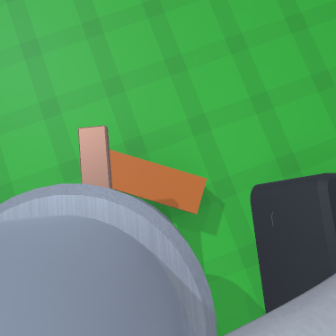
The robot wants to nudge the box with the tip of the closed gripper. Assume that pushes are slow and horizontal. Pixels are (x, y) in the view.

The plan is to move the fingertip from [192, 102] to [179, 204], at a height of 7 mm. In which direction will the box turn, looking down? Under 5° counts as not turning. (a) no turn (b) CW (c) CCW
b
